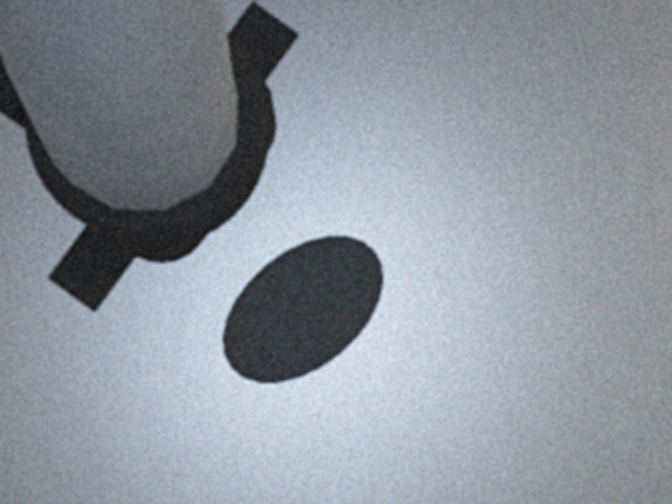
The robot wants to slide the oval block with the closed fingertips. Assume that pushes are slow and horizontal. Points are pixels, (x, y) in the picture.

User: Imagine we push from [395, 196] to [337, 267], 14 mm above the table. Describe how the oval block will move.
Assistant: It slides along with almost no turn.
